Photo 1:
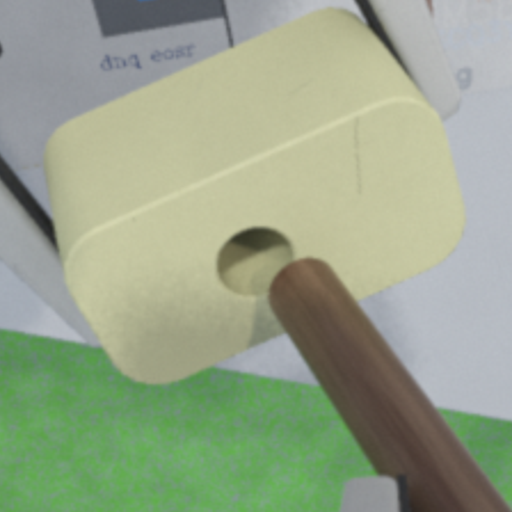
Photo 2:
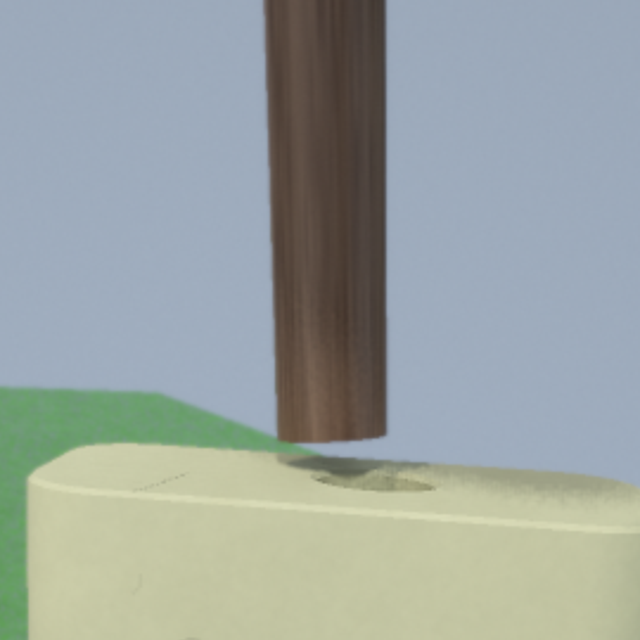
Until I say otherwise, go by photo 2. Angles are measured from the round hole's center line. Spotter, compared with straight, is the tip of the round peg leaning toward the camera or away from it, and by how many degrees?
Toward the camera, 2°
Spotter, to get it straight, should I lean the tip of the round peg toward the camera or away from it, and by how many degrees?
Away from the camera, 2°
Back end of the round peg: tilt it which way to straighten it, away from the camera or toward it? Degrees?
Toward the camera, 2°
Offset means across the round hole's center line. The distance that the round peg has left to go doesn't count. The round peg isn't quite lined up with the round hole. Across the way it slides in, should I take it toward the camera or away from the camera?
toward
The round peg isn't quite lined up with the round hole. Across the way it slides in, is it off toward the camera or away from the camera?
away
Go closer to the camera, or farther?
Closer.
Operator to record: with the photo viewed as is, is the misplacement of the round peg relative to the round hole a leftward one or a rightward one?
Leftward
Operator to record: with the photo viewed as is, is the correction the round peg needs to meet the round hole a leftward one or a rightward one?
Rightward
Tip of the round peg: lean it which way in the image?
Left
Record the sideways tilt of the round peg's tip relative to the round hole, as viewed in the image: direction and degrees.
Right, 6°
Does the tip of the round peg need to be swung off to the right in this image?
No.
